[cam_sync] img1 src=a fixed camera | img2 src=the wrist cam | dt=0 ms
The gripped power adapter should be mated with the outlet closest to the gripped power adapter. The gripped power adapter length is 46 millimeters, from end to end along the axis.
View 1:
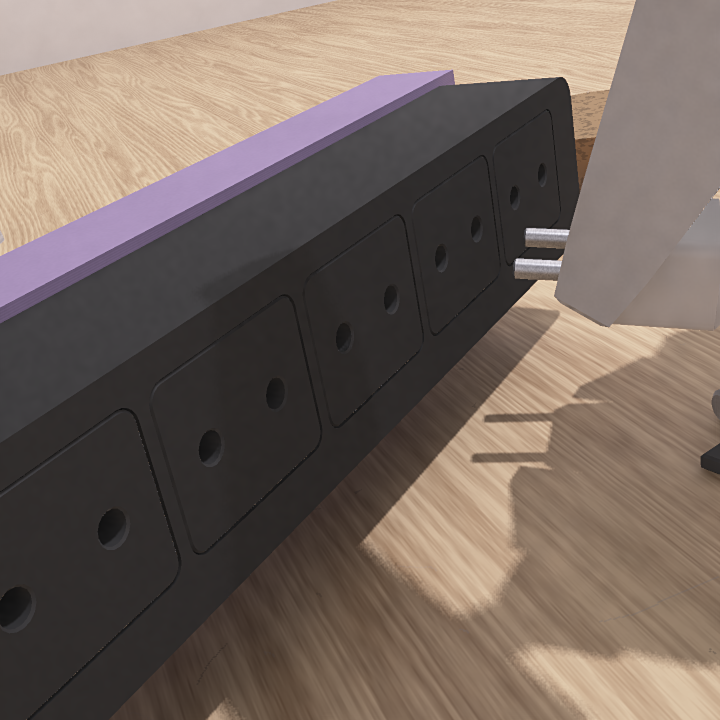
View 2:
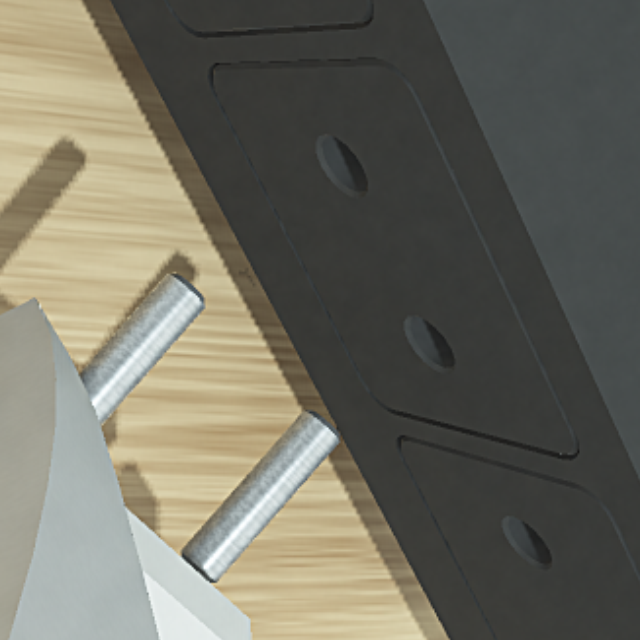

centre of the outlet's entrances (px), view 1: (459, 243)
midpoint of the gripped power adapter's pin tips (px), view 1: (519, 252)
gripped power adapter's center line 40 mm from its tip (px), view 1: (703, 262)
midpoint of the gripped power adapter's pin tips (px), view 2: (259, 356)
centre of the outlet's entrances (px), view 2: (386, 257)
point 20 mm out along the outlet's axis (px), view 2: (219, 390)
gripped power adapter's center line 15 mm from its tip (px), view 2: (147, 484)
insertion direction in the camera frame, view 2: [0.76, -0.60, 0.25]
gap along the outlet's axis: 14 mm
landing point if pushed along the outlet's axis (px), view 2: (375, 264)
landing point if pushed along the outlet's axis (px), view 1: (462, 250)
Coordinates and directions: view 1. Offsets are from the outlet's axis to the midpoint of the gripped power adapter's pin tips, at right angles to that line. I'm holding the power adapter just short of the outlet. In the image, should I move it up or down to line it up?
up
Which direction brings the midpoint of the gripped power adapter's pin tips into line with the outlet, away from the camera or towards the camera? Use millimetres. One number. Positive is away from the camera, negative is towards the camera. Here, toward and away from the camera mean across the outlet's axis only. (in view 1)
-2
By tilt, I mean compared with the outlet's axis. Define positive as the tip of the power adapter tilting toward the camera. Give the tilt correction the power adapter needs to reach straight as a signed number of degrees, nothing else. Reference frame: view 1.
-17
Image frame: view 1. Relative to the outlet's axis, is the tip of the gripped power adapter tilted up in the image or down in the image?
up
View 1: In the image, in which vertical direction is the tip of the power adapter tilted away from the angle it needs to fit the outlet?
Up
